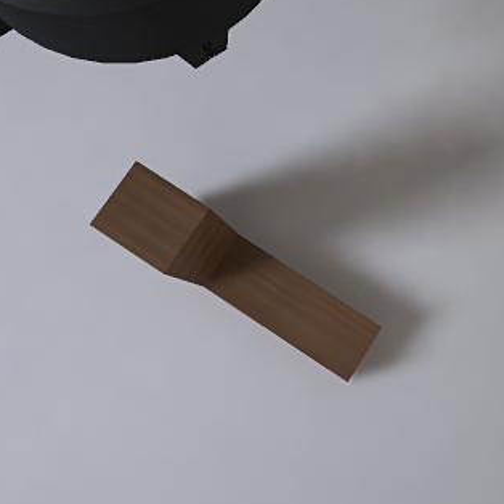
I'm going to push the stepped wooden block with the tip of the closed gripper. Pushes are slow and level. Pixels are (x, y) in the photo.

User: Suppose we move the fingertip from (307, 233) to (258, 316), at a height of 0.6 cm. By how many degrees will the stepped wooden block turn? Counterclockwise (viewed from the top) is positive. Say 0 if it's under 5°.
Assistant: -40
